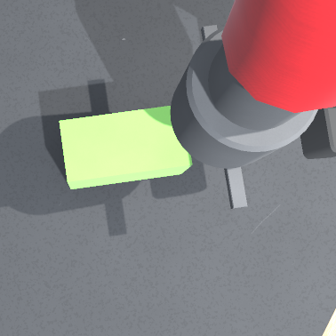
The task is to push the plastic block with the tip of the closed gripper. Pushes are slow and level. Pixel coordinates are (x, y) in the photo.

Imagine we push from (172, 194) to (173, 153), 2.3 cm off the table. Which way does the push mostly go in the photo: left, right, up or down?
up

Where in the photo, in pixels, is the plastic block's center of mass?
(123, 149)

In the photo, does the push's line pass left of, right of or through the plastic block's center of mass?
Right of it

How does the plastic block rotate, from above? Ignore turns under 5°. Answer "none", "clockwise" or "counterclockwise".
counterclockwise
